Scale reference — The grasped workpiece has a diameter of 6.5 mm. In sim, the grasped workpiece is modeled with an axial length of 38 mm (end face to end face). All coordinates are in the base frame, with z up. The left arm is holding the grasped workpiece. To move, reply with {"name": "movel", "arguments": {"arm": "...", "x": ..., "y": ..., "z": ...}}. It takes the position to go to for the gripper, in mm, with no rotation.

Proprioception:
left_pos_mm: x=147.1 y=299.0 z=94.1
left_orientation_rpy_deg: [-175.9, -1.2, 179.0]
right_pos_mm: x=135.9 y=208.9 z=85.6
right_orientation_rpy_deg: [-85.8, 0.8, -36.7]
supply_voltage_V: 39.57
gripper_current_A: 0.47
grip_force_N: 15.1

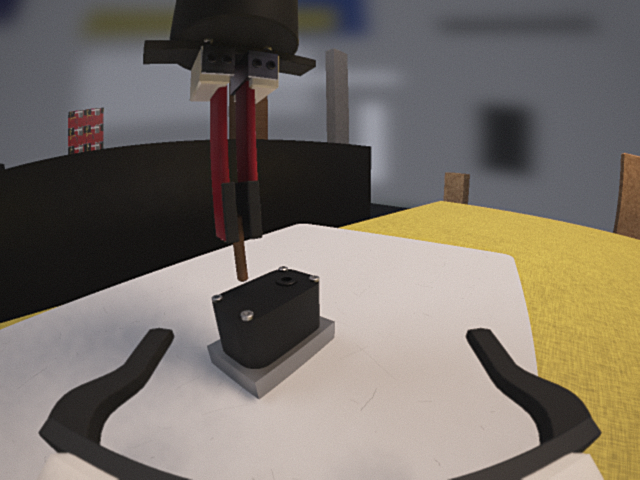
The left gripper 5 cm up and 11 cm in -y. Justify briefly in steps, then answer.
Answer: Now at x=147.1 y=299.0 z=94.1
Move by x=0.0 y=-110.0 z=50.0
x: 147.1 + 0.0 = 147.1
y: 299.0 - 110.0 = 189.0
z: 94.1 + 50.0 = 144.1
=> {"name": "movel", "arguments": {"arm": "left", "x": 147.1, "y": 189.0, "z": 144.1}}
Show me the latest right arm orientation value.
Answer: [-85.8, 0.8, -36.7]
